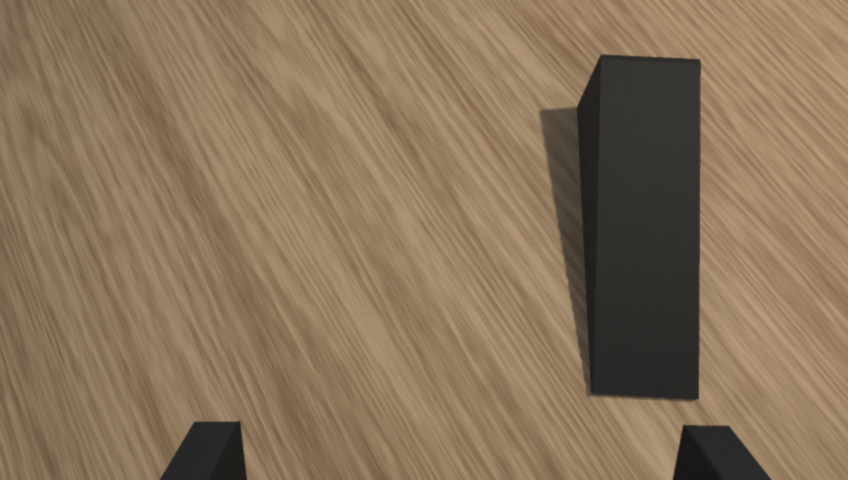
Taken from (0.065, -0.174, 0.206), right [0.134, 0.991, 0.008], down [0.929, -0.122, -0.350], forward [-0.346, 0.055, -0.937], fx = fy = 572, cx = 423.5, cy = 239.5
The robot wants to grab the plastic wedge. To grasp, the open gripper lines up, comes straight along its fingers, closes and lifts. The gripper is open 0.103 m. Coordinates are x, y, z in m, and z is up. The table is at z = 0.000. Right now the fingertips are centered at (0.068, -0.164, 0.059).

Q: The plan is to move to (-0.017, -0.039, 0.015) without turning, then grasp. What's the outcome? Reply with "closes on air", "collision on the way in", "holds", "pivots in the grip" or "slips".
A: collision on the way in

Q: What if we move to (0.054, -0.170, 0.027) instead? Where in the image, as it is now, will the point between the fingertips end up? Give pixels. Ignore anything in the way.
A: (428, 413)
